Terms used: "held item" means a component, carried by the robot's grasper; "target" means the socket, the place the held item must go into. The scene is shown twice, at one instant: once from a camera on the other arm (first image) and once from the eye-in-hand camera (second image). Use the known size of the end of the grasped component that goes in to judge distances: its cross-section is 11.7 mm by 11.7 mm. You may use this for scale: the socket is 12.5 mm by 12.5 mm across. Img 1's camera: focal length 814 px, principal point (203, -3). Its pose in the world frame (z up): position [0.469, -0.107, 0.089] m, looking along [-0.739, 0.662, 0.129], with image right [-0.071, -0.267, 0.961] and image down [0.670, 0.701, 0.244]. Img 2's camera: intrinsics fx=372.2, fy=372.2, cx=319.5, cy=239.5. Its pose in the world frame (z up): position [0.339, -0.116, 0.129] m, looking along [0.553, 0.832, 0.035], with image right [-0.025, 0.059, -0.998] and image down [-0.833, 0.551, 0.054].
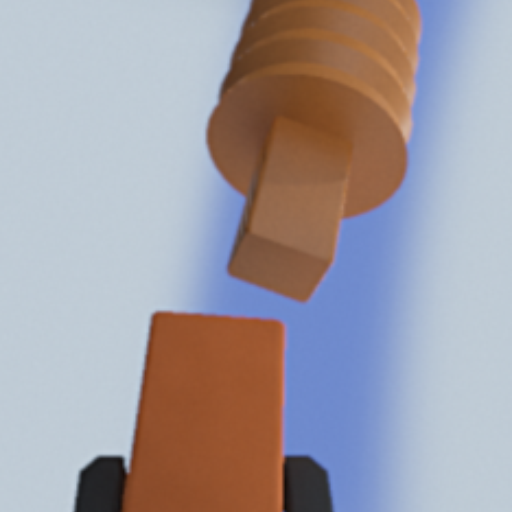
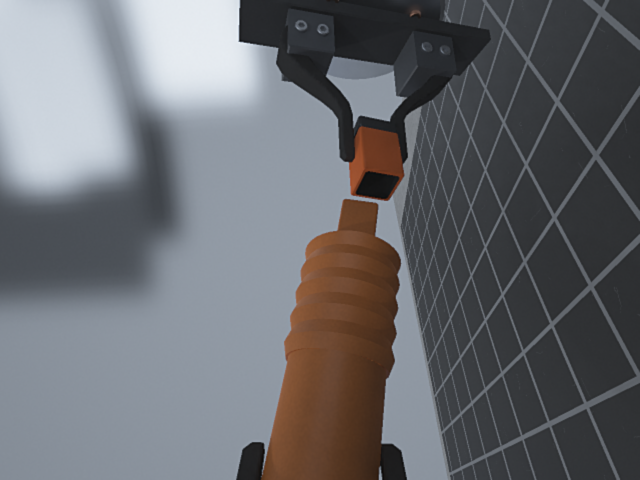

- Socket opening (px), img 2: (376, 185)
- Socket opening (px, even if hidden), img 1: (218, 344)
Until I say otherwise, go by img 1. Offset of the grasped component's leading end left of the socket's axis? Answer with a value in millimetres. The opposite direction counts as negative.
-6.6
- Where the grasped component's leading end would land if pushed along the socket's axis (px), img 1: (274, 355)
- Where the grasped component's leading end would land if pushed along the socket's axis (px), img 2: (357, 186)
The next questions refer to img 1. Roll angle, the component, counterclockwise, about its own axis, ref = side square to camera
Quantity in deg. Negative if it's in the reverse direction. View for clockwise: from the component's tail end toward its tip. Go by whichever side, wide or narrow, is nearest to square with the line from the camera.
9
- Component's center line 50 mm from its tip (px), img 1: (333, 19)
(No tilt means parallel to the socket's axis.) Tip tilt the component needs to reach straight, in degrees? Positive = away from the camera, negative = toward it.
+2°
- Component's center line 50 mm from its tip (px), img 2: (337, 360)
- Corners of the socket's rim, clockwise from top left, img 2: (366, 170), (400, 176), (386, 199), (354, 194)
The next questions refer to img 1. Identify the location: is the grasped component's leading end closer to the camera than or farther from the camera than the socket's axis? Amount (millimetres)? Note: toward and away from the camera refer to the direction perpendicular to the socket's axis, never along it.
Farther, 1.7 mm
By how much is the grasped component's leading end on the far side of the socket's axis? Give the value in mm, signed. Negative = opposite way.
1.7
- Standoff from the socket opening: 11.1 mm
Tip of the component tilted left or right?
Left
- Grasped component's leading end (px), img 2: (359, 211)
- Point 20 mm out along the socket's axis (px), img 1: (230, 198)
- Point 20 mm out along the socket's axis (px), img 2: (382, 232)
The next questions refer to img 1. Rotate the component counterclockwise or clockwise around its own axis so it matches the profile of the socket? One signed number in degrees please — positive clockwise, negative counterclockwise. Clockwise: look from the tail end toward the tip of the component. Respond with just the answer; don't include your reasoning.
14
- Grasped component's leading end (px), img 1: (277, 269)
